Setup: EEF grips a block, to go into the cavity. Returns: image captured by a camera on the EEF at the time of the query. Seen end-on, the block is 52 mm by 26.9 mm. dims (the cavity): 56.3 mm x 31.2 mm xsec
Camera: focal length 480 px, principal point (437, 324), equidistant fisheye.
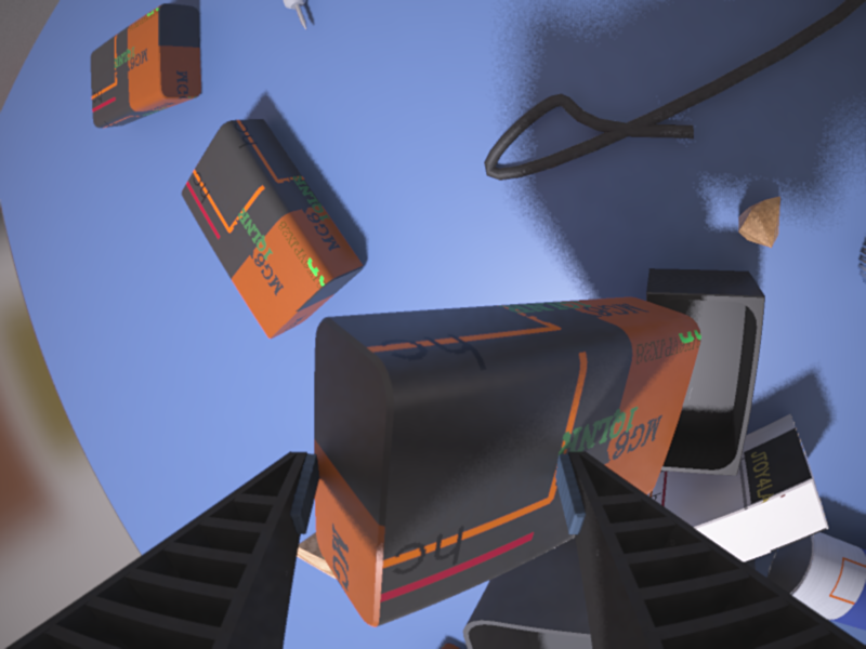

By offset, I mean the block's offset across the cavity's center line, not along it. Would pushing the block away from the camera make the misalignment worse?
No
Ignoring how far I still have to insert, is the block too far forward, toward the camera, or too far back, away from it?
It's too far forward.
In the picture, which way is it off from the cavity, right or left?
left
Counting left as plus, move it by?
-17.5 mm
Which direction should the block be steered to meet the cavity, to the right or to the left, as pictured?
It should be steered to the right.
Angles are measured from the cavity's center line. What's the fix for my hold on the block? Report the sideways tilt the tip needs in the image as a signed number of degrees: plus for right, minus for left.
-28°
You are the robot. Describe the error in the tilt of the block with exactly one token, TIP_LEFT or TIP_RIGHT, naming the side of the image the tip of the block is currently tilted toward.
TIP_RIGHT
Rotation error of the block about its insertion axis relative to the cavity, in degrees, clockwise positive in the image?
+9
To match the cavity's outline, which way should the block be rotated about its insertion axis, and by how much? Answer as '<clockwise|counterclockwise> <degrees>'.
counterclockwise 9
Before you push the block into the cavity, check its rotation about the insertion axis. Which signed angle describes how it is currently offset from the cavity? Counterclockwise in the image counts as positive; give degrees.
-9°
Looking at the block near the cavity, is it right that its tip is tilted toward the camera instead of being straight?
No
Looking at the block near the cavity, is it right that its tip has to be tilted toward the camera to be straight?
Yes
